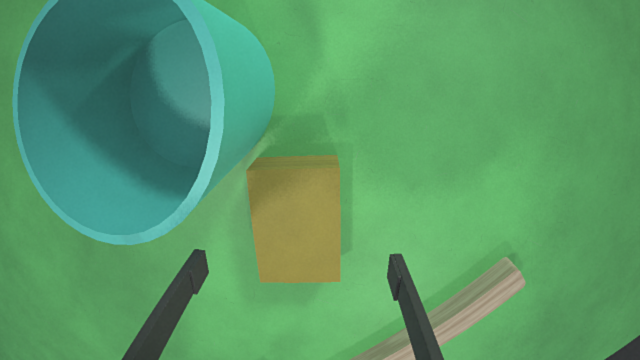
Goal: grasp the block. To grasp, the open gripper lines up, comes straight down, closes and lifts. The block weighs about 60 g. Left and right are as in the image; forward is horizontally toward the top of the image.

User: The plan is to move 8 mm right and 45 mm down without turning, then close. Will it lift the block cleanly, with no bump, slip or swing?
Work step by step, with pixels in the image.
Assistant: Open fingertips: (248, 215) and (386, 217)
Their height above the table: 14 mm
Way in: clear.
The fingers overlap it by 12 mm from their tips.
Width at the pads: 42 mm
Once gripped, the pads press on it head-on.
Weight: about 60 g
Center of mass: (298, 220), 2 mm horizontally from the middle of where it's gripped
The pads can hold that.
Answer: Yes

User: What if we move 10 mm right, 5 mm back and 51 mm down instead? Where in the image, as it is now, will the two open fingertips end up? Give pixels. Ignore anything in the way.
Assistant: (255, 220) and (387, 222)

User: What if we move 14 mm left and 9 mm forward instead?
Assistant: (172, 239) and (353, 246)

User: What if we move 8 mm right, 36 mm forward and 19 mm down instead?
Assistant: (230, 161) and (405, 163)

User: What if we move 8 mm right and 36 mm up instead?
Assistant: (196, 322) and (432, 326)

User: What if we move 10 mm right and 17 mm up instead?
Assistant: (218, 288) and (424, 291)

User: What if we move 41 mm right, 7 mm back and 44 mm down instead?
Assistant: (313, 230) and (444, 229)
